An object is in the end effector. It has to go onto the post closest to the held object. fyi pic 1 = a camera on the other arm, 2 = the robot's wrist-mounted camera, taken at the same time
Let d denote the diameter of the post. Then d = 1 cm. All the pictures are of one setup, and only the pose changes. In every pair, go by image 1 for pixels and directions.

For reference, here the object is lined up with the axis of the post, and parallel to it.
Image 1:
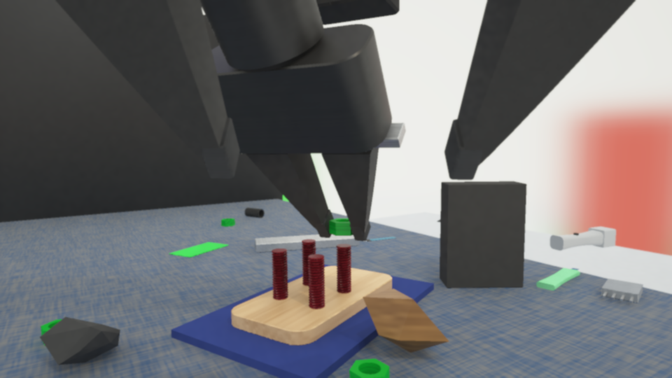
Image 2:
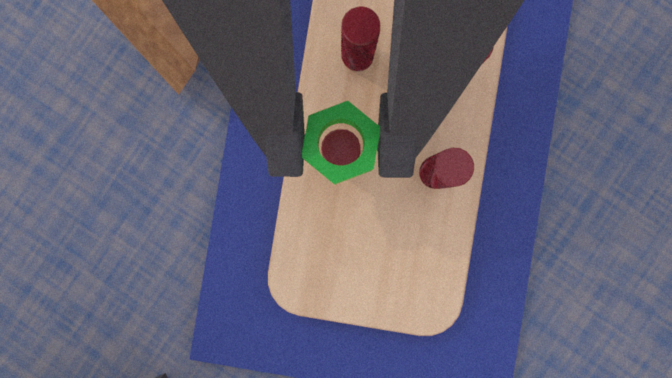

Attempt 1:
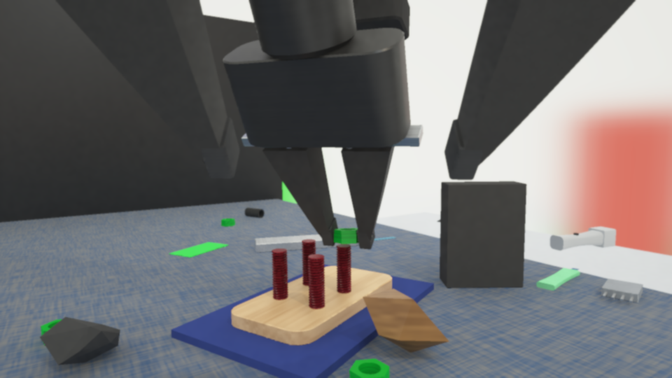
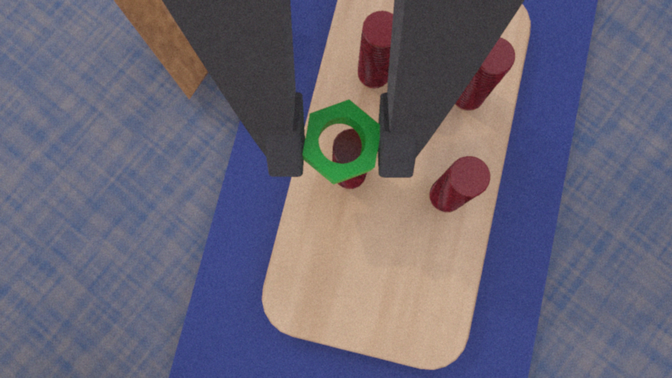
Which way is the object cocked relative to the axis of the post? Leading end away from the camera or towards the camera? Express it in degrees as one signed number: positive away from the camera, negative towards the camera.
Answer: -6
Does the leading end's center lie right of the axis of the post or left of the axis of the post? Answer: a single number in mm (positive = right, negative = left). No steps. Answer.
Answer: 3.0
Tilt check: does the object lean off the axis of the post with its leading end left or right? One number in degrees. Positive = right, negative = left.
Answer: 1

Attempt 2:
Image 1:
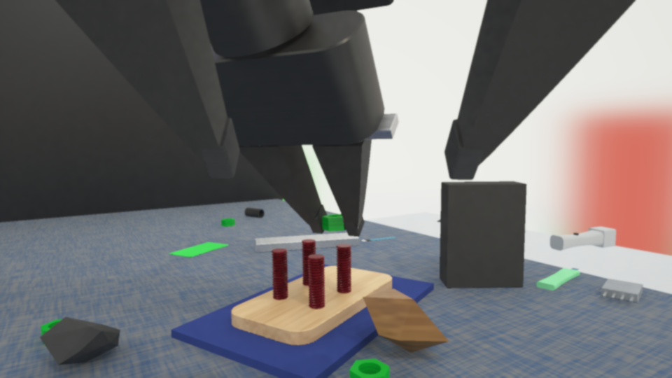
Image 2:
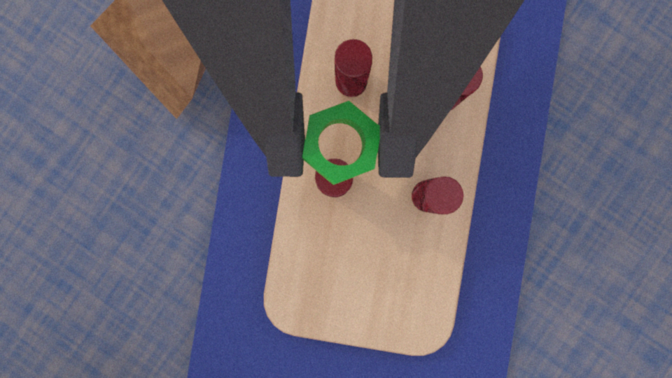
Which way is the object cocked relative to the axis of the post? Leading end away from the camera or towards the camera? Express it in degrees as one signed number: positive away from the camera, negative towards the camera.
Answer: -2
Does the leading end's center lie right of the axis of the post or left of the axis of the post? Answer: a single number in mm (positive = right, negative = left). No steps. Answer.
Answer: -4.1
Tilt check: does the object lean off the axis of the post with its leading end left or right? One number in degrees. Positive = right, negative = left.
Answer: 3

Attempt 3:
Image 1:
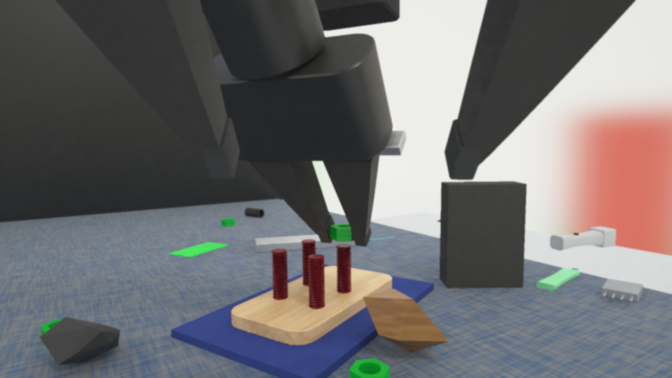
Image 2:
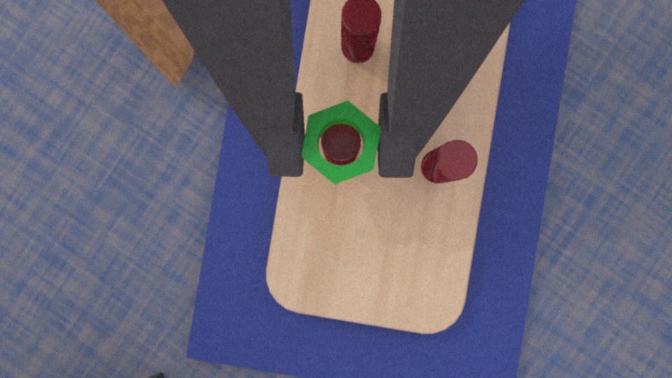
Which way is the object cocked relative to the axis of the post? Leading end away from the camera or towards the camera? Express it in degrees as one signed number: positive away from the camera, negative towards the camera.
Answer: 0
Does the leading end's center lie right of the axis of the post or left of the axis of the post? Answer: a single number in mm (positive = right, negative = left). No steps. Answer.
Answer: 0.6
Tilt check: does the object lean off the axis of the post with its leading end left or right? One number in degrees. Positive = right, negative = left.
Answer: 0

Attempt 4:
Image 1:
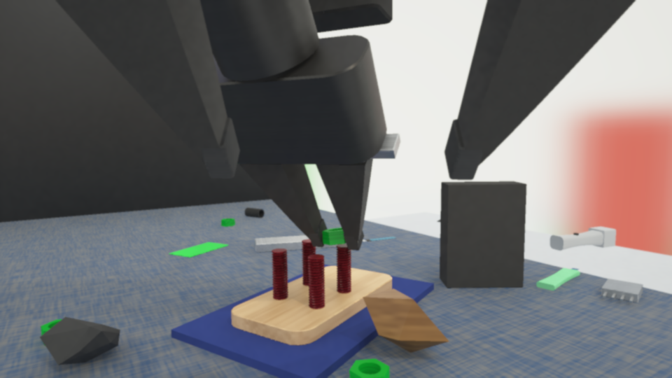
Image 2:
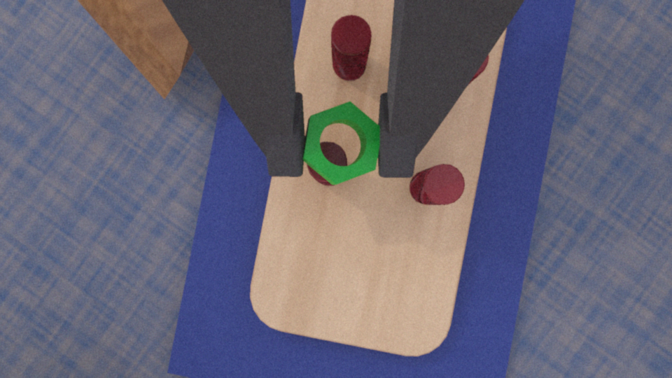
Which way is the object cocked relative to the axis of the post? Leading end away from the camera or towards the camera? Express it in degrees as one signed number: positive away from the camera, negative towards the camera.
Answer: -4
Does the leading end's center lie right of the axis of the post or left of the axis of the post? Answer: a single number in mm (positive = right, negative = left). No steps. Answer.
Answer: -3.9
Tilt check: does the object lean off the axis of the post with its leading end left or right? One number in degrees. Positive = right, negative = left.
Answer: 6
